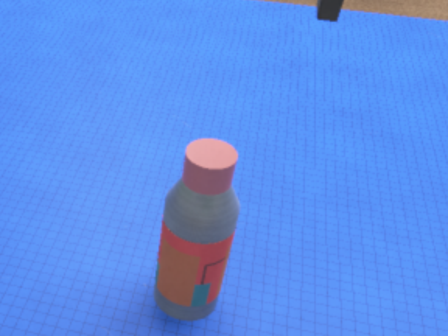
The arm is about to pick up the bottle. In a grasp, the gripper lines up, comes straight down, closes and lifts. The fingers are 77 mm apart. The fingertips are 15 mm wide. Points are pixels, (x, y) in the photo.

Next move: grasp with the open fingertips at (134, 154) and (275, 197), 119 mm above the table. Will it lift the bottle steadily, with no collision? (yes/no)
no
